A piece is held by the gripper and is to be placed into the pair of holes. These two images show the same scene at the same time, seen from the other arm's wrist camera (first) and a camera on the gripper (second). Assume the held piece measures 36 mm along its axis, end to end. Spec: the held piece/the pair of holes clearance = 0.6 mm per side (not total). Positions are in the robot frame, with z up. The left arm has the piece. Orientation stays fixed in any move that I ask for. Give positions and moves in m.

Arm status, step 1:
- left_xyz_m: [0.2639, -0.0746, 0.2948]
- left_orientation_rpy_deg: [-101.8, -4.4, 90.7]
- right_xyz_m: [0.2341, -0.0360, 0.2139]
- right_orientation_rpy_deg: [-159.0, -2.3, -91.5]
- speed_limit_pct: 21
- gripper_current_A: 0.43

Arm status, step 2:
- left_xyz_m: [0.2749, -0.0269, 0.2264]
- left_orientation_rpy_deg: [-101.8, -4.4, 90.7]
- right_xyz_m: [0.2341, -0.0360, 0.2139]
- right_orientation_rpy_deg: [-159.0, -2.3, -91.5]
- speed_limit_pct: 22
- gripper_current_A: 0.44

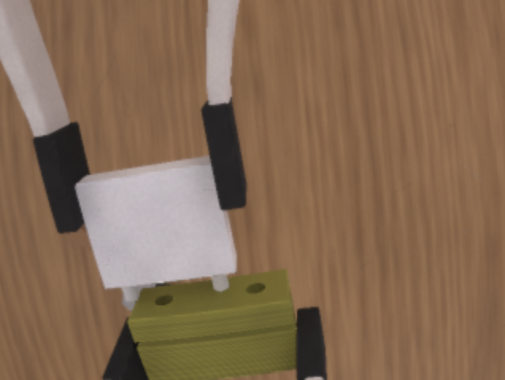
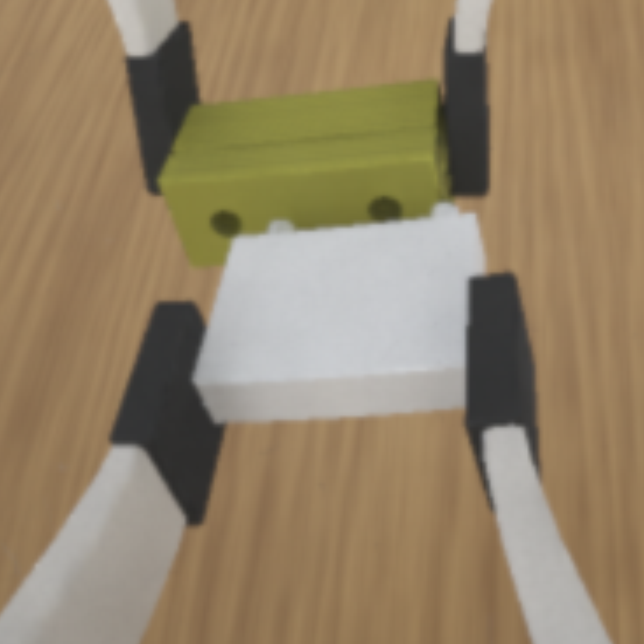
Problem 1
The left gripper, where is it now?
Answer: [0.2749, -0.0269, 0.2264]
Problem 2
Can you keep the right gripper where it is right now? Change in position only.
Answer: [0.0000, 0.0000, 0.0000]
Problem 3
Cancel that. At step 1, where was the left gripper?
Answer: [0.2639, -0.0746, 0.2948]
